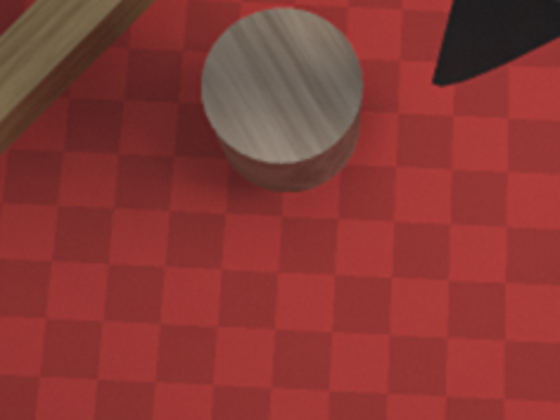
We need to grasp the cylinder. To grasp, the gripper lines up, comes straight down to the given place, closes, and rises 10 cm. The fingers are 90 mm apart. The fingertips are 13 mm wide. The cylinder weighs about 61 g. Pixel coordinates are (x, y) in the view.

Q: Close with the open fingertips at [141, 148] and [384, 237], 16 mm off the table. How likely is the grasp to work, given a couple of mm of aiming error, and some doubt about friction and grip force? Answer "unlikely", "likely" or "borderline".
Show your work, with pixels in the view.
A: Way in: clear.
The fingers overlap it by 32 mm from their tips.
They meet a corner or a slope.
That's too steep for friction to hold.
Answer: unlikely
